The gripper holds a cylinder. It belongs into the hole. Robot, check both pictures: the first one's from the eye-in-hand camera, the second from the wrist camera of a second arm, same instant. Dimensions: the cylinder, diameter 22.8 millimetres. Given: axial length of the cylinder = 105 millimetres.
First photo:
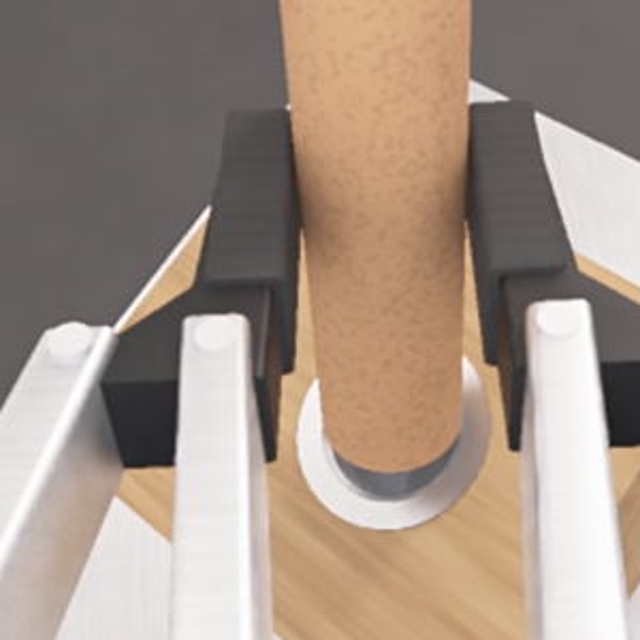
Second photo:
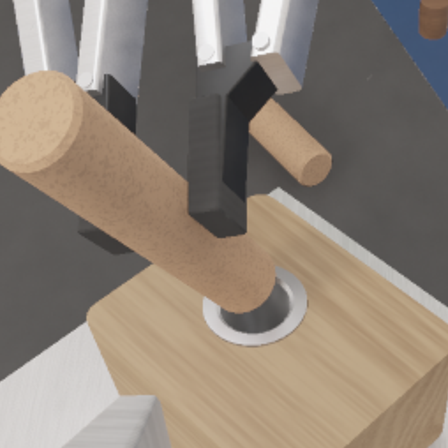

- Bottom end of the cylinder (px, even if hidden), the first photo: [391, 419]
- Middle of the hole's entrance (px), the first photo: [391, 426]
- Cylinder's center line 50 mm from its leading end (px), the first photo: [382, 183]
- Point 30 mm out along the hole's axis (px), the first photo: [333, 372]
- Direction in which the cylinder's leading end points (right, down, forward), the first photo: [0.01, 0.77, 0.64]
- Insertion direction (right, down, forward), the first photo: [0.28, 0.44, 0.85]
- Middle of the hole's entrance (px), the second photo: [255, 302]
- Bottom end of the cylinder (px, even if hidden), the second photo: [244, 279]
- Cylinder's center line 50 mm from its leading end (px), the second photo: [165, 220]
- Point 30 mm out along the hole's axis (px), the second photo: [244, 239]
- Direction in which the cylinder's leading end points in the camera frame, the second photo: [0.29, 0.19, 0.94]
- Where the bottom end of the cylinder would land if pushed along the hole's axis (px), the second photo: [247, 298]
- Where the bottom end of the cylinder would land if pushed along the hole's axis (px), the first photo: [407, 434]

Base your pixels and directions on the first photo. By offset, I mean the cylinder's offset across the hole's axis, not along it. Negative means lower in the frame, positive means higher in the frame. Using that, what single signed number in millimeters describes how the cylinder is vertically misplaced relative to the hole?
-1.6 mm

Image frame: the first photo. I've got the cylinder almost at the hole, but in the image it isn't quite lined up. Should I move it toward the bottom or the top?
top

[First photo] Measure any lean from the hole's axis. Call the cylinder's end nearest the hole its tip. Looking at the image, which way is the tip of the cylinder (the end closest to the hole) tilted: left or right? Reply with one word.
left

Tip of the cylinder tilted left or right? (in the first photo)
Left

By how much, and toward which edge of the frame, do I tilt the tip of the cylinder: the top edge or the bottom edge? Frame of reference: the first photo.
22.6° toward the top edge
